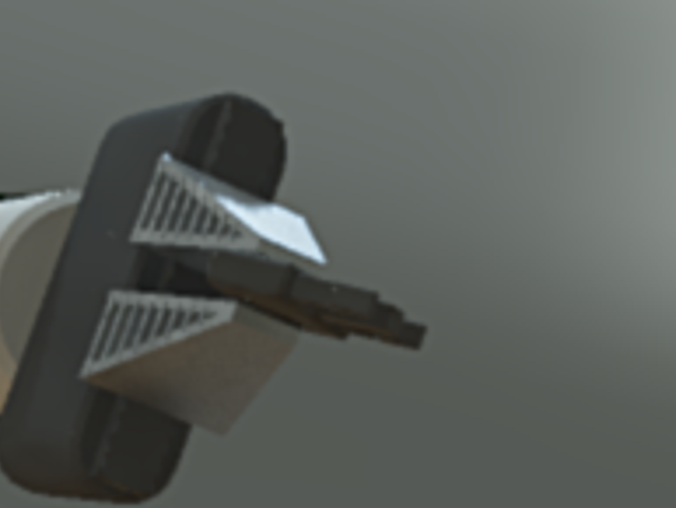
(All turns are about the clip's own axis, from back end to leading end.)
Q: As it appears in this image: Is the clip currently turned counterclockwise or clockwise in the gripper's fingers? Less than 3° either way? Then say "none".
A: none
